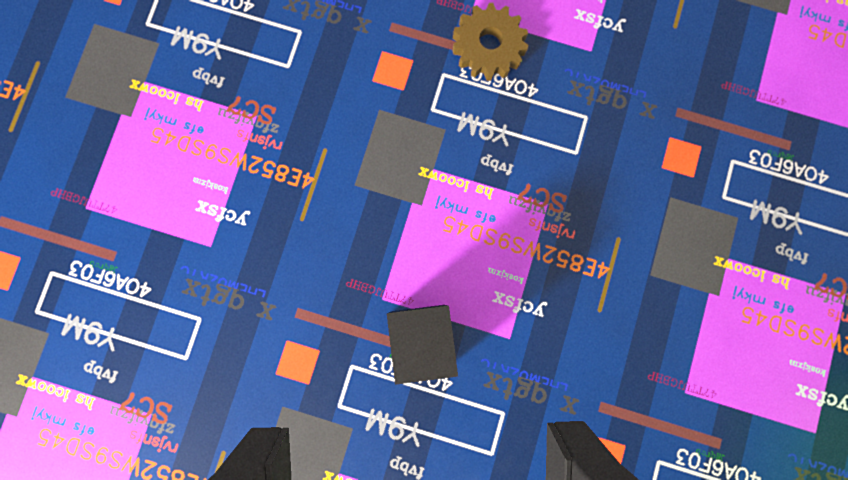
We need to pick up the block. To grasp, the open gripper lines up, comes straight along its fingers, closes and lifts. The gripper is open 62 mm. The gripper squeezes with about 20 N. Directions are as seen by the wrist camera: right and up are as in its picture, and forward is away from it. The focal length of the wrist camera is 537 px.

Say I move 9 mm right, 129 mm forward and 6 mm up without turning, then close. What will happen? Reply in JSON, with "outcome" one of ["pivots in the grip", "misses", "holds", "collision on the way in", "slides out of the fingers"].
{"outcome": "holds"}

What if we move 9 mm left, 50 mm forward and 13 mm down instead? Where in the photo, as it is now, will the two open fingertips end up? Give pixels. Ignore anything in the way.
[301, 437] and [486, 434]

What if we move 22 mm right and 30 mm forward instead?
[390, 418] and [596, 414]
